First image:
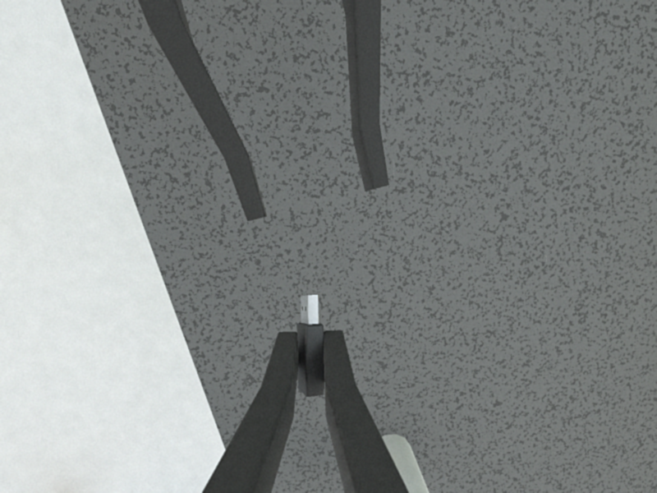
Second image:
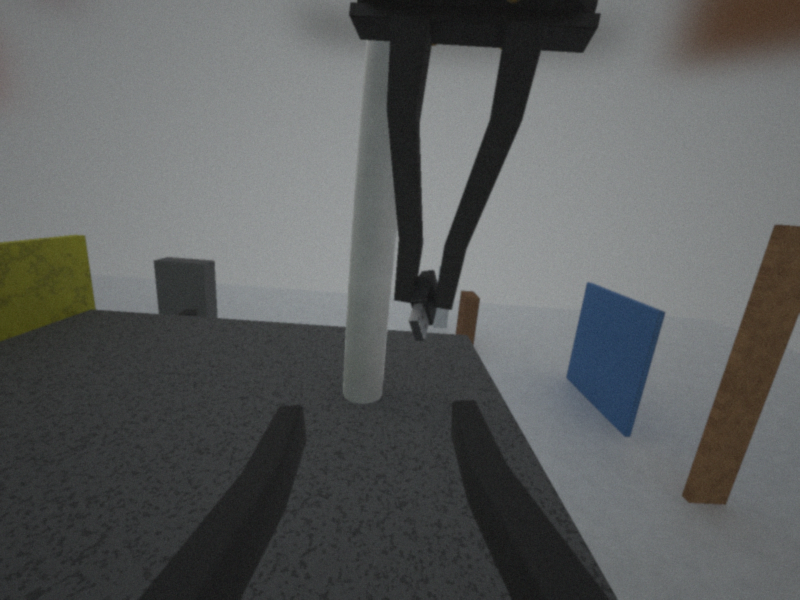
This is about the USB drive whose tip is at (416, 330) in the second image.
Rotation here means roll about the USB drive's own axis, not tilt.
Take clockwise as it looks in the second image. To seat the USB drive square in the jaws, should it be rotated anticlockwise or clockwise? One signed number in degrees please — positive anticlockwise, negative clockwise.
-18

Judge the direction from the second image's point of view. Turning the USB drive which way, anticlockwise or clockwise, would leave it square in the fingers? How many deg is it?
Clockwise, 18 deg

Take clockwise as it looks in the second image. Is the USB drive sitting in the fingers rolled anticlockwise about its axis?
Yes

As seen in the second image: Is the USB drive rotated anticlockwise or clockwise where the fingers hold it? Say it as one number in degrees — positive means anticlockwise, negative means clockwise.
18
